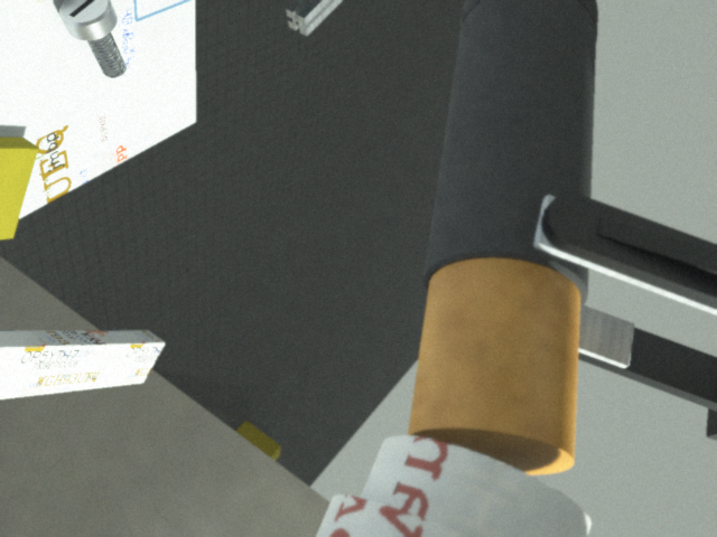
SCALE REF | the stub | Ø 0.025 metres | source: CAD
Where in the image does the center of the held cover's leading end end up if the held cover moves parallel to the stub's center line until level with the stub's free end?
[485, 457]

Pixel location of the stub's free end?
[488, 453]

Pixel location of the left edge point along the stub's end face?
[406, 442]

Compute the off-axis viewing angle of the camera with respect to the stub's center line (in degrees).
76 degrees

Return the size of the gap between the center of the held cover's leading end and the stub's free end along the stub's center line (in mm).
3.8 mm

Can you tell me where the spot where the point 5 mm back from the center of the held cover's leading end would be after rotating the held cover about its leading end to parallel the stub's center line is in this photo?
[479, 516]

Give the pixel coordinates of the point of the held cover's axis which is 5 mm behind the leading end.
[472, 514]

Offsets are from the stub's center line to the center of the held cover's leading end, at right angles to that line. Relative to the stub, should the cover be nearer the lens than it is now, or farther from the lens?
Nearer

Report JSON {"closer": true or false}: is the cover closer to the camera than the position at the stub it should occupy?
{"closer": false}

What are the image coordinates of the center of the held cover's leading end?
[483, 482]

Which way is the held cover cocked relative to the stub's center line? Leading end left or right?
right

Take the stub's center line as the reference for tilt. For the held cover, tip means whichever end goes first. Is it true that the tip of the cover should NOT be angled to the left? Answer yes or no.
no
